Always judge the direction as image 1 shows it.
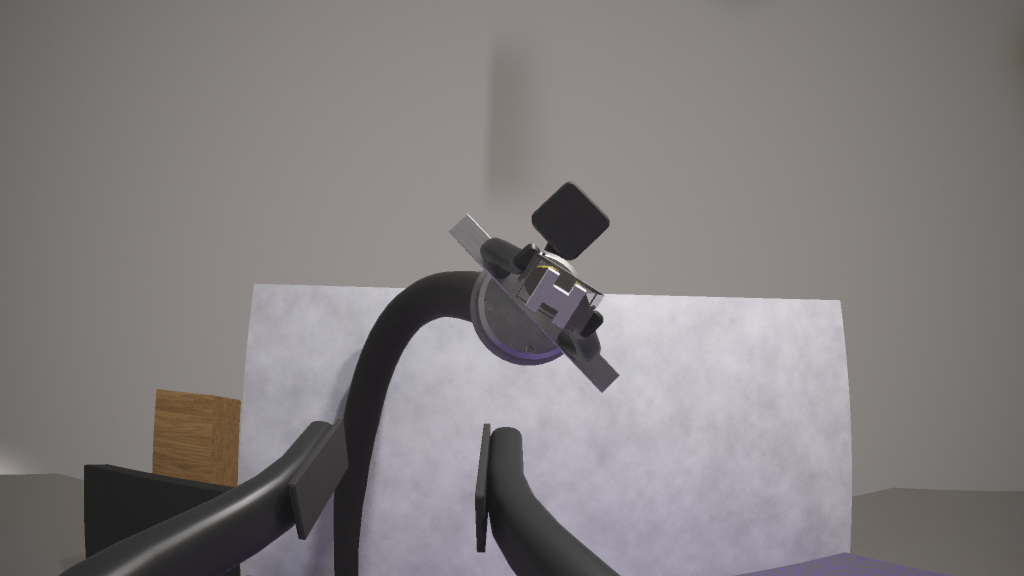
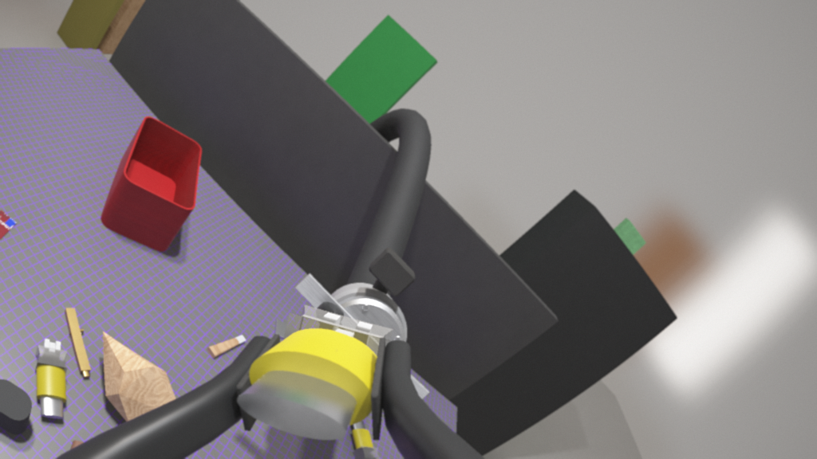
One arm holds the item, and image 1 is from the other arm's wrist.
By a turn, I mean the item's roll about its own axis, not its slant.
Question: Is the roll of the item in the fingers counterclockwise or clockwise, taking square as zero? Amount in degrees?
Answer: Counterclockwise, 15 deg
